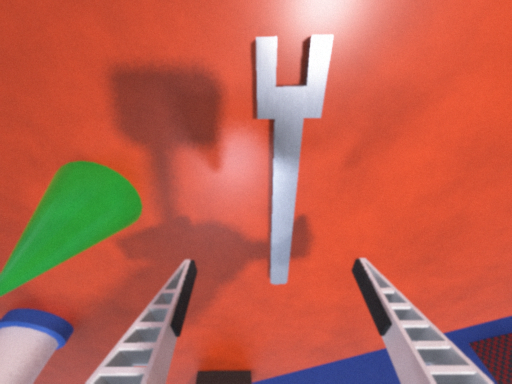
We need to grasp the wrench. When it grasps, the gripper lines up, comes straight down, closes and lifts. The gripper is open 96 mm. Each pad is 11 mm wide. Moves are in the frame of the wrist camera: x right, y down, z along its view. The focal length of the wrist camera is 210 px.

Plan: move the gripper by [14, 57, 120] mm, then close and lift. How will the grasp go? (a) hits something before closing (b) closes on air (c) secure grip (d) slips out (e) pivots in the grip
e

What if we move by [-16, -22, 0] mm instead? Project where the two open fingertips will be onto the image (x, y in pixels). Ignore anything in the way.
[169, 230] and [327, 228]

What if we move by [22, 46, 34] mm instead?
[236, 309] and [360, 308]
